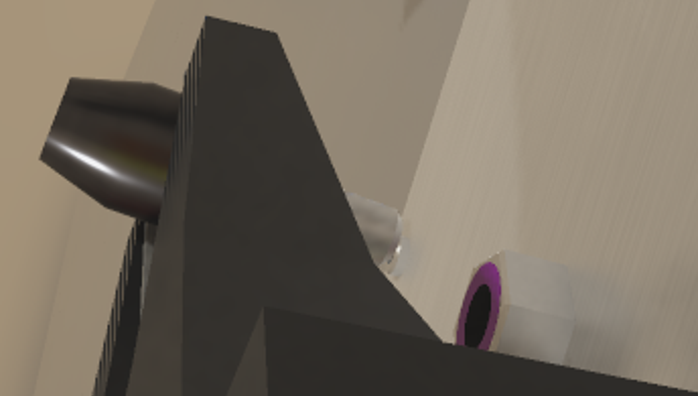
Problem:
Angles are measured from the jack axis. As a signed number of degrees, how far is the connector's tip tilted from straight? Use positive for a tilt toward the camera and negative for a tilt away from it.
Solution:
+3°
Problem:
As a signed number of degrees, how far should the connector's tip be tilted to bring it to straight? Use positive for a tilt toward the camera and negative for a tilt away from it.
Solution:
-3°
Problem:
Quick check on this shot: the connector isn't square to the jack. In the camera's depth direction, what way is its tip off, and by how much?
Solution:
Toward the camera, 3°
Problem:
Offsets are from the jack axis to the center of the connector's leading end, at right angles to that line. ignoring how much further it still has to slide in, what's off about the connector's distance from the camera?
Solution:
it's too far
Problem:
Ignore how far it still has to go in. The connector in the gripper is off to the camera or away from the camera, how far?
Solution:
Away from the camera, 5 mm.
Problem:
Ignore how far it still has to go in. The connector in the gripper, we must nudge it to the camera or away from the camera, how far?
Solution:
To the camera, 5 mm.
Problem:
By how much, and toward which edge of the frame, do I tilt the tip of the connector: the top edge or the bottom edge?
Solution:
5° toward the top edge
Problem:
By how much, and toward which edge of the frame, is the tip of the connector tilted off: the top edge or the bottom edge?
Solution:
5° toward the bottom edge
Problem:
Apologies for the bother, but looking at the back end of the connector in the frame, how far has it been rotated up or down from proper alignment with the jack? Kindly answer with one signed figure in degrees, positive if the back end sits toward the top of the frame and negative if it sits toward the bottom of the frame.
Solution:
+5°
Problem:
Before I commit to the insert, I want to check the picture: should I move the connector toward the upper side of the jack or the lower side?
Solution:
Move it toward the lower side in the picture.
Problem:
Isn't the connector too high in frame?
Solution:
Yes
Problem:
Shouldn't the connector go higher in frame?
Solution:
No
